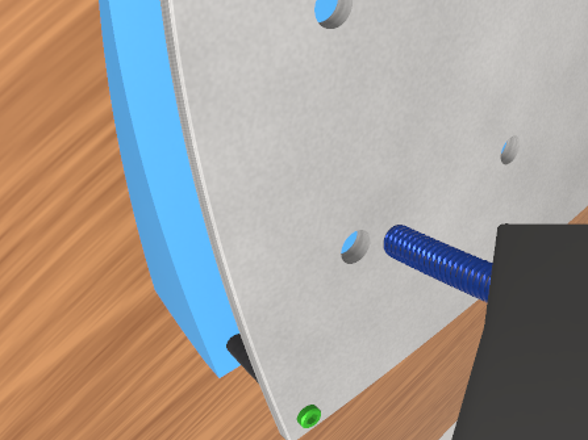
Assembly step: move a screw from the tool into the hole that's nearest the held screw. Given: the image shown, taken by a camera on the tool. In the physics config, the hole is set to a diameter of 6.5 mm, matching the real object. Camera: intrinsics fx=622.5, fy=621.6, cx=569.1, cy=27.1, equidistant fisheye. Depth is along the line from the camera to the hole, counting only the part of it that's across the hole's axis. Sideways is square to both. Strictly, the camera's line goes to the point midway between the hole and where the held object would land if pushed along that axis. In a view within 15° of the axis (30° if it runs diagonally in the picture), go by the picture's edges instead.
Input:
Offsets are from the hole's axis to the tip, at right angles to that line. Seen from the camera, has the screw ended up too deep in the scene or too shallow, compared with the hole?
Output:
Too deep

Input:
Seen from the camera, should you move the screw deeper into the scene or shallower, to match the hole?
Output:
Shallower

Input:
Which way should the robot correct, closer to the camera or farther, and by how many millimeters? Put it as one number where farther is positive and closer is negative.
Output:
-2.3 mm

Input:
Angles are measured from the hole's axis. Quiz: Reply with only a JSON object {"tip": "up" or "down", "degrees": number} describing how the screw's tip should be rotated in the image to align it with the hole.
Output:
{"tip": "up", "degrees": 5.2}

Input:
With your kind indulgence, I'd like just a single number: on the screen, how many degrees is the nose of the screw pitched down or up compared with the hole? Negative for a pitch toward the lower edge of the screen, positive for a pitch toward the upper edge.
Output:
-5.2°

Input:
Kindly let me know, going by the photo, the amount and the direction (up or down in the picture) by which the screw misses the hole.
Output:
Up, 4.8 mm

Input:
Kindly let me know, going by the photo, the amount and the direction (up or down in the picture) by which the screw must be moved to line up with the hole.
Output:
Down, 4.8 mm

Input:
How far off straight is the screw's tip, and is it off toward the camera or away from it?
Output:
10.6°, away from the camera

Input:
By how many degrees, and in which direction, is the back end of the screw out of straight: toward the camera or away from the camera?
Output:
10.6°, toward the camera
